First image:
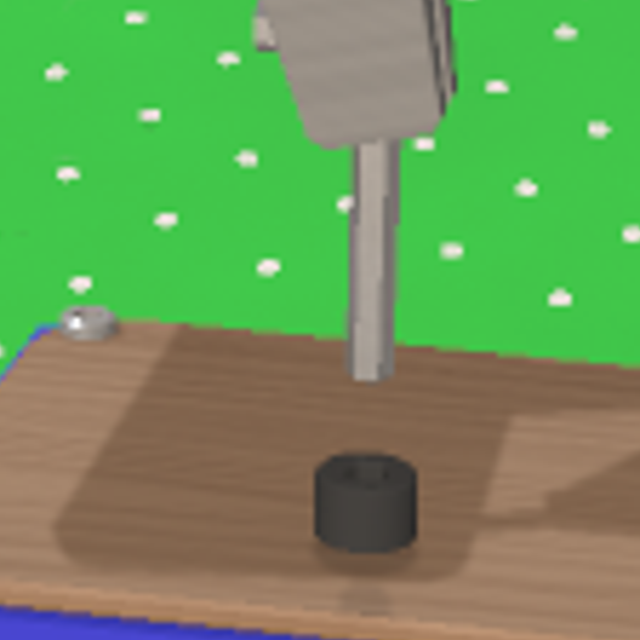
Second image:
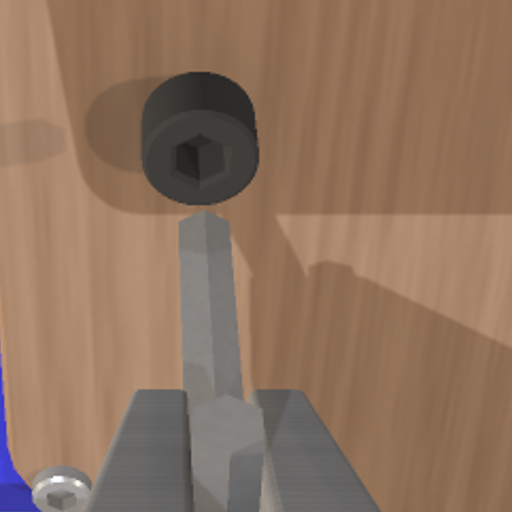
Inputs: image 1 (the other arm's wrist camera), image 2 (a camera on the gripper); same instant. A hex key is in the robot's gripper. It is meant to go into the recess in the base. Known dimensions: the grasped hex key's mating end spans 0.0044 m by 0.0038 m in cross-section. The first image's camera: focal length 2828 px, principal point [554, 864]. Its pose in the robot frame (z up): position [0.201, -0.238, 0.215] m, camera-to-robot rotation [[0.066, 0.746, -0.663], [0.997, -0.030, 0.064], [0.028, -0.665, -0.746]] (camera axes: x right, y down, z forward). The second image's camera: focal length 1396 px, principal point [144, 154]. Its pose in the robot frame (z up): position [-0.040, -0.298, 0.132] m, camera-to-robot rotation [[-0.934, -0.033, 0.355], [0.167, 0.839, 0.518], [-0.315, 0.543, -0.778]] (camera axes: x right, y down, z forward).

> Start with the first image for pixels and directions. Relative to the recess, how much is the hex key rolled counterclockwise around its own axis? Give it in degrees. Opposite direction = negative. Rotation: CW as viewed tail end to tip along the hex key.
0
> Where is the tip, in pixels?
[369, 375]
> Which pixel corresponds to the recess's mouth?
[366, 470]
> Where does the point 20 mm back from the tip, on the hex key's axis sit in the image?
[376, 158]
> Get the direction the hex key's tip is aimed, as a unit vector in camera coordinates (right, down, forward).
[-0.06, 0.86, 0.50]
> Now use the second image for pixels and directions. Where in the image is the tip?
[203, 230]
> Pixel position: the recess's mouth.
[200, 161]
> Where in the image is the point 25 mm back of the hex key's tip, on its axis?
[217, 478]
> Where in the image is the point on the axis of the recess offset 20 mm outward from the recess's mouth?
[210, 324]
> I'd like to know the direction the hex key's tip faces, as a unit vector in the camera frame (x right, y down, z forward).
[0.00, -0.57, 0.82]
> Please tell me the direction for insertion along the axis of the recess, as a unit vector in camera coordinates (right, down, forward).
[0.00, -0.57, 0.82]
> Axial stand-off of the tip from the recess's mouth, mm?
9.2 mm
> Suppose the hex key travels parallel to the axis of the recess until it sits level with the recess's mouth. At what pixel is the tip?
[199, 161]
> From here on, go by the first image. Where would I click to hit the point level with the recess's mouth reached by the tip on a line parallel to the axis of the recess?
[366, 470]
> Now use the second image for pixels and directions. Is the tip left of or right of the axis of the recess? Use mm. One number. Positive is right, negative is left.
-0.1
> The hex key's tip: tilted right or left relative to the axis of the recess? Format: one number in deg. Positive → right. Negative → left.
0
